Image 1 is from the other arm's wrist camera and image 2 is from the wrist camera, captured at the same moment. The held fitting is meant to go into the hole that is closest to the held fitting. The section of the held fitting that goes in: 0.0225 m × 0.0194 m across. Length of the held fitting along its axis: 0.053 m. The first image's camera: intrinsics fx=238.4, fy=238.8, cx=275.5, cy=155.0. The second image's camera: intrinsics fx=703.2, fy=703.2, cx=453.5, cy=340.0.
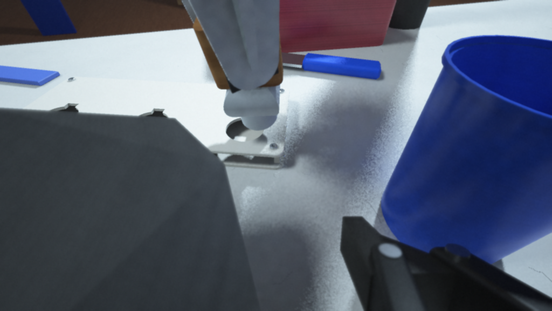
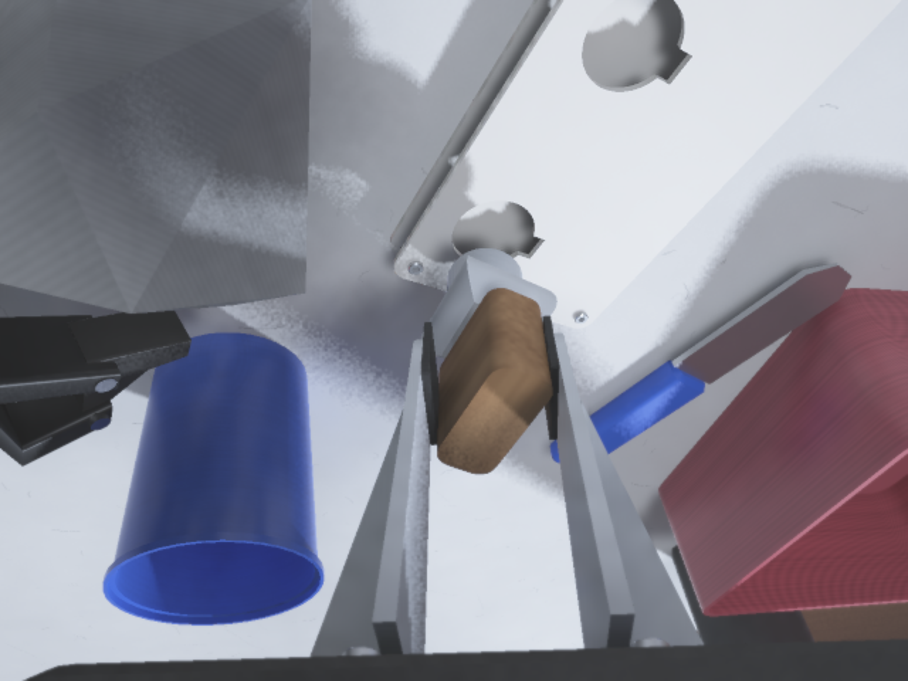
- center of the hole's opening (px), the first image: (244, 128)
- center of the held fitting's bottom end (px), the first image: (259, 117)
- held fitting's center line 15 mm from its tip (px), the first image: (254, 96)
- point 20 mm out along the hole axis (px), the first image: (241, 97)
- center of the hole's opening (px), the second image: (493, 234)
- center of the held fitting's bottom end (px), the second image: (485, 278)
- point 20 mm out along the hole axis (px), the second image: (508, 289)
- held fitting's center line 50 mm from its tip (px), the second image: (492, 415)
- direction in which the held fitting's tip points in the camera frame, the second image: [0.01, -0.62, 0.78]
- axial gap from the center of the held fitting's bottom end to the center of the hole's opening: 8 mm
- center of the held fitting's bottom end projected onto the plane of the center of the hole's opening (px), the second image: (480, 258)
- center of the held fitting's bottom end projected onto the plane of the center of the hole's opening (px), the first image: (260, 128)
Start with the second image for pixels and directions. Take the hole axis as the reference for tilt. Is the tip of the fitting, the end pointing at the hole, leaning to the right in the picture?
Yes
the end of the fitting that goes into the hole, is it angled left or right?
right
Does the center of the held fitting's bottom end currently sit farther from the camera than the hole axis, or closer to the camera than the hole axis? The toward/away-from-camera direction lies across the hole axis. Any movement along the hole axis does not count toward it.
farther
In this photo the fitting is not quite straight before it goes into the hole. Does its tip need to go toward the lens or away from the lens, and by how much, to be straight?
Toward the lens, 13°
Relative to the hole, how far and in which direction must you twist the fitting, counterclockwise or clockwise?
Twist it 2° clockwise.
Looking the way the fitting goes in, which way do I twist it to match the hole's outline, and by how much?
Clockwise, 2°
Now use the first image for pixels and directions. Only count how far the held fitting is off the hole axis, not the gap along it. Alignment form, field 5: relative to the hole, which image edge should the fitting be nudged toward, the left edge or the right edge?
Left edge
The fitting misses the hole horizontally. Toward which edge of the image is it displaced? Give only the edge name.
right
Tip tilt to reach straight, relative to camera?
12° toward the camera.
